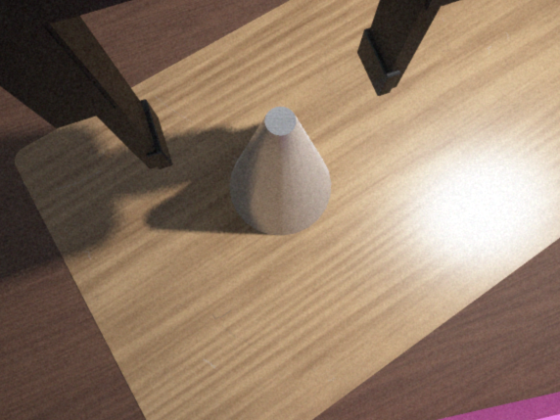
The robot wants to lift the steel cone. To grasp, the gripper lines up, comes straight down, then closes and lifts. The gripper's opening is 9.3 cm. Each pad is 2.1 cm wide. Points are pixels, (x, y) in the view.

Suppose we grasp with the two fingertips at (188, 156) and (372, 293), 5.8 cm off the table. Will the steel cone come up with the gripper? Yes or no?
No
